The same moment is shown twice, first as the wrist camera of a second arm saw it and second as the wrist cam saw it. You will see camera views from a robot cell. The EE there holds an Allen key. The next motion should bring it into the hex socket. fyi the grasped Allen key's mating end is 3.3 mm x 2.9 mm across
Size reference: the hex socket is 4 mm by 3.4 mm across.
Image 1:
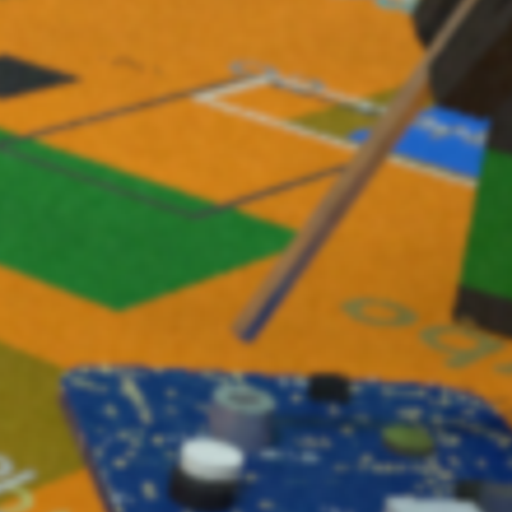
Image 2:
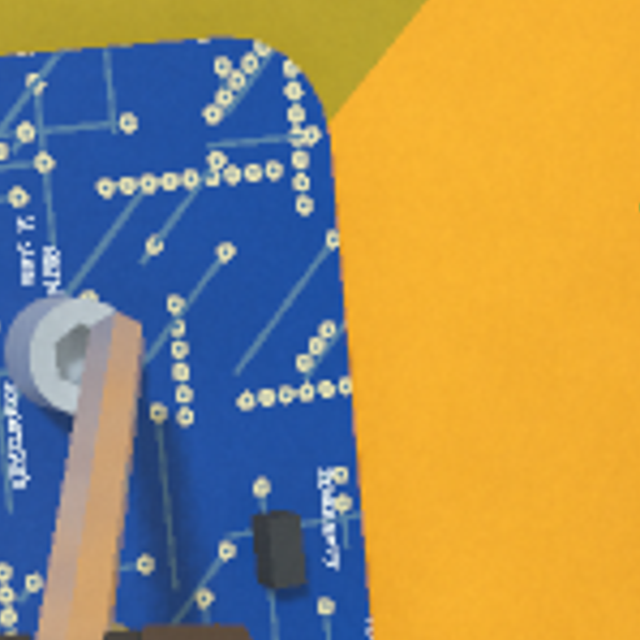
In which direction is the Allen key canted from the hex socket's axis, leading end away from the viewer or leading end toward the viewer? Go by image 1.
Away
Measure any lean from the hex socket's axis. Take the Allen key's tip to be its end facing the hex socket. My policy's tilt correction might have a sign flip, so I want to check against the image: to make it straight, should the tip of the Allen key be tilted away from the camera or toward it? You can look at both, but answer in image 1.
The tip should be tilted toward the camera.
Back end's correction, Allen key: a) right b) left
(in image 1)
b
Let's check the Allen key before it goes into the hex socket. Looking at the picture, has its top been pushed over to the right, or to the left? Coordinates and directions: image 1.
Right
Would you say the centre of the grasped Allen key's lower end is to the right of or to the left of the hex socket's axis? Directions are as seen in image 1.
Left
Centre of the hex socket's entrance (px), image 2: (83, 356)
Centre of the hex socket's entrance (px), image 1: (244, 398)
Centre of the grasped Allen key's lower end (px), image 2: (117, 338)
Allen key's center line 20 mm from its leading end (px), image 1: (332, 209)
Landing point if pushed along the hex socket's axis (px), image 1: (232, 399)
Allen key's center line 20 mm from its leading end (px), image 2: (98, 473)
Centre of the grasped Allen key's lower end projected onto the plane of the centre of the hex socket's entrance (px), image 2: (72, 332)
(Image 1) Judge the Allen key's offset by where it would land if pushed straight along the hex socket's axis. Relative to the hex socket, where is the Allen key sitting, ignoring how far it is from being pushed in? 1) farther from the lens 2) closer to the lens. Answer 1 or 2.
2
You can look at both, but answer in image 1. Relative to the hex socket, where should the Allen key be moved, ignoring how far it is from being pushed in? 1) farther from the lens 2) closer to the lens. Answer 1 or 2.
1
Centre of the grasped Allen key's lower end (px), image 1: (242, 333)
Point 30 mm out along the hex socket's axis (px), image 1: (286, 144)
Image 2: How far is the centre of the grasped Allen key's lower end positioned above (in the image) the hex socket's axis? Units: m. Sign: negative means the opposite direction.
+0.0013
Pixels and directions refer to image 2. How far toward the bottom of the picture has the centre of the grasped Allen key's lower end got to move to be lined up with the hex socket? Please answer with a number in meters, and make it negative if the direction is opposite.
+0.0013
